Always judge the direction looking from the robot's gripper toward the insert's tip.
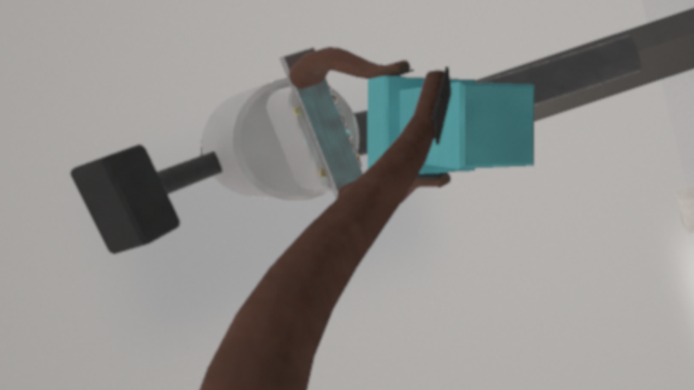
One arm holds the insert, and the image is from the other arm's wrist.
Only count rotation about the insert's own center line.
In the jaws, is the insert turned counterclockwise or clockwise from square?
counterclockwise
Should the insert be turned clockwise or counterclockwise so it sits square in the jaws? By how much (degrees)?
clockwise, 21°
